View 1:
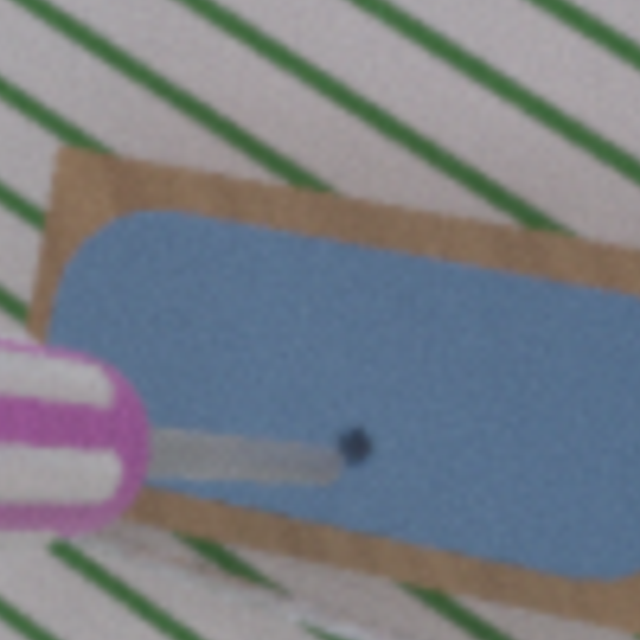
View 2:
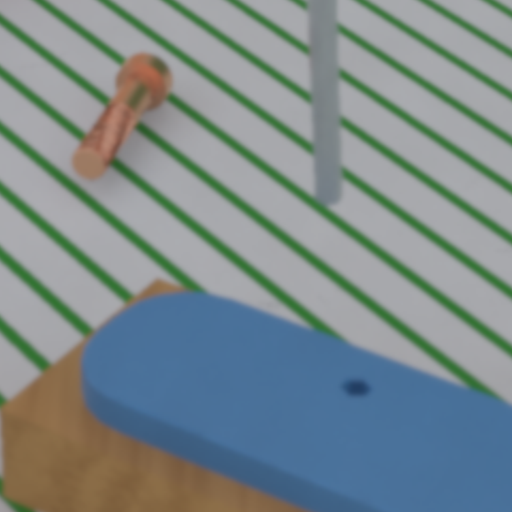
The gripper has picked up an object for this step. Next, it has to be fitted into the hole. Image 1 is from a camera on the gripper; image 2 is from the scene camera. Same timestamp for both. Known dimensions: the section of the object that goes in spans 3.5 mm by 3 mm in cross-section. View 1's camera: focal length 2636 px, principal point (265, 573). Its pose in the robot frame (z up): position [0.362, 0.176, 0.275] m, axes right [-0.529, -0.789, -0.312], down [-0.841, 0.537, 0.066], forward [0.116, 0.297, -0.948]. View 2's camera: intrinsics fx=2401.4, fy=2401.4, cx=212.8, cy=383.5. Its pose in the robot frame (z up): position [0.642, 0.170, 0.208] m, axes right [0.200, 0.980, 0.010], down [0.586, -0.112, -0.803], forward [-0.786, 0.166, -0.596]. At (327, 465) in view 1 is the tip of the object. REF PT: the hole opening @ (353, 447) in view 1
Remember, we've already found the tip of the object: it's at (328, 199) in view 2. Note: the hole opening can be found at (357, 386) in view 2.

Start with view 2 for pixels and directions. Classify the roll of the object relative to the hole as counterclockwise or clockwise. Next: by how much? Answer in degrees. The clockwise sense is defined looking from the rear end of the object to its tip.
Unclear from this view: probably between 5° clockwise and 26° counterclockwise. A closer look or another angle would help.
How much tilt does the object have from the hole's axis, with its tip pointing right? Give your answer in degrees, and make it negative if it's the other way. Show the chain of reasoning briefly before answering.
Tip at (328, 199)
20 mm back along its center line: (324, 60)
If it were straight, that would be at (335, 58)
The difference has a component of 11.1 px left
At about 8.31 px/mm, that's 11.1 / 8.31 = 1.3 mm
Its rear end leans asin(1.3 / 20) = 4° that way, so its tip points right
Final answer: 4
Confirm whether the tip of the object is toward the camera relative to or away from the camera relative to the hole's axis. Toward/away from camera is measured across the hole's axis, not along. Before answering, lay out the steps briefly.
View 2: tip at (328, 199), hole at (357, 386)
View 1: tip at (327, 465), hole at (353, 447)
Let g be the gap along the axis, d the offset away from view 2's camera, and s the offset to the right in view 2
s ≈ -4.8 mm
In view 2 it looks 23.2 mm out along the axis: 0.8 g + 0.6 d + 0.01 s = 23.2
In view 1 it looks 1.5 mm across the axis (down is positive): 0.97 d + 0.24 s = 1.5
Solving: g = 27.0 mm, d = 2.7 mm
Final answer: away
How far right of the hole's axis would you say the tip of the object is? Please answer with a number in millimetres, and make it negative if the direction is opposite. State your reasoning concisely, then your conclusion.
Tip at (328, 199), hole at (357, 386)
Gap along the axis ≈ 26.9 mm
Pushed straight in, it lands at (321, 372)
Its miss has a component of 36.9 px left
Scale that way ≈ 7.61 px/mm
Offset = 36.9 / 7.61 = 4.8 mm
Final answer: -4.8
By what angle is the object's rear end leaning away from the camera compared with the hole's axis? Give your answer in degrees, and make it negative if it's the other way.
-2
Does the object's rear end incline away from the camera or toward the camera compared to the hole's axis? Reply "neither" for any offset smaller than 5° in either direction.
neither
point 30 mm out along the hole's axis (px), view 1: (259, 454)
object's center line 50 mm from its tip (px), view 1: (163, 452)
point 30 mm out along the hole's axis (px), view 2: (368, 192)
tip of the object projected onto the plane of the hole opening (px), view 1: (406, 458)
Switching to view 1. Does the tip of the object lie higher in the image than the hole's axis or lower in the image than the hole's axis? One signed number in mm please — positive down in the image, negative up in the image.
1.5
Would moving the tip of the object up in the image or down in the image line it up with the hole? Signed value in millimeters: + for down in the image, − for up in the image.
-1.5
